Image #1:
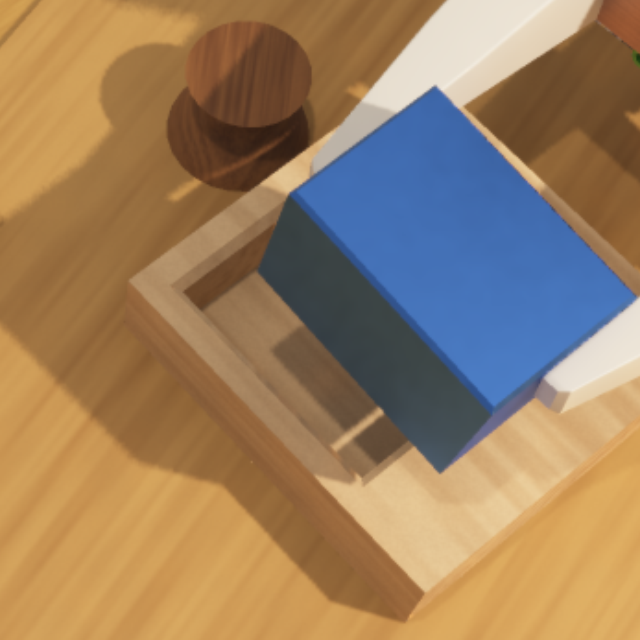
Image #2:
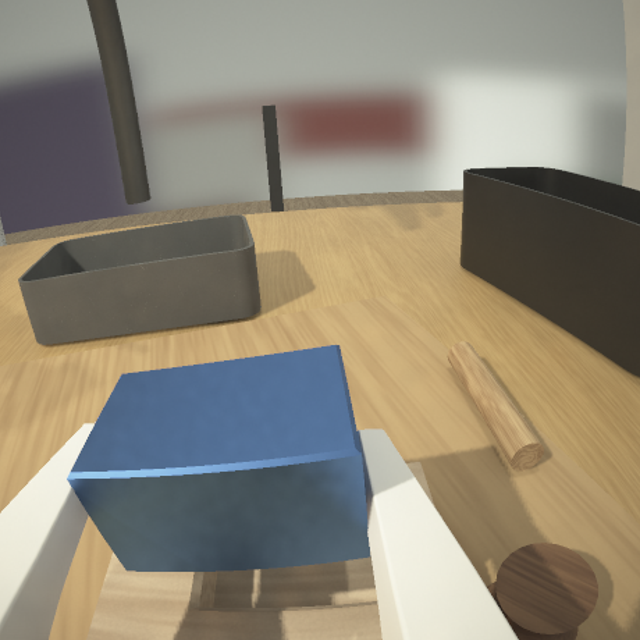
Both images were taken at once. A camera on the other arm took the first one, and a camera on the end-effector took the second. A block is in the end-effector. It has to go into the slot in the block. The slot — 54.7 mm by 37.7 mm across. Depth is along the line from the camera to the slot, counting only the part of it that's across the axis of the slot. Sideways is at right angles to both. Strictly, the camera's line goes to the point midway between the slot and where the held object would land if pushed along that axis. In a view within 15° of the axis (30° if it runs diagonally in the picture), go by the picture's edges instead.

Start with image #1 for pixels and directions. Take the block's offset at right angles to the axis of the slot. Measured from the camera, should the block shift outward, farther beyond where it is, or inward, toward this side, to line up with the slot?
Outward
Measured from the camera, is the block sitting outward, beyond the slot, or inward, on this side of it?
Inward
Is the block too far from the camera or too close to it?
Too close to the camera, by 3.8 mm.
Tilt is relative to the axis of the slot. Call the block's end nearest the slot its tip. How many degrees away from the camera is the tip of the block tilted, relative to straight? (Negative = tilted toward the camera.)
3°
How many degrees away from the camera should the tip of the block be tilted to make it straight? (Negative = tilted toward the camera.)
-3°
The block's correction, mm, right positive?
-13.2 mm
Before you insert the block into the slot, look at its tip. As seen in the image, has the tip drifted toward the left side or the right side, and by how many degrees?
The left side, 4 degrees
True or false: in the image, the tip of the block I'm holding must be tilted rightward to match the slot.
True
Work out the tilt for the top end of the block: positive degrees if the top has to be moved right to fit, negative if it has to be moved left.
-4°
